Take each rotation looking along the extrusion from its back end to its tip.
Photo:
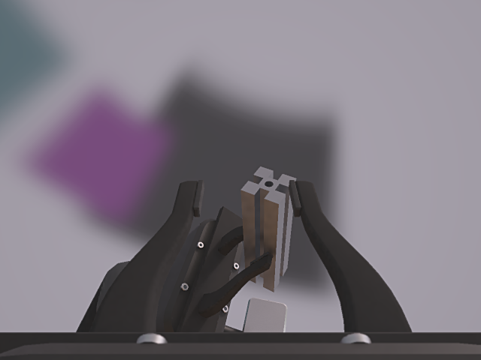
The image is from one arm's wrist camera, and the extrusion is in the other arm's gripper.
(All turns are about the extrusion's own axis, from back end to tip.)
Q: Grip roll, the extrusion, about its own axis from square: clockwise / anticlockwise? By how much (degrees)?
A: anticlockwise, 18°
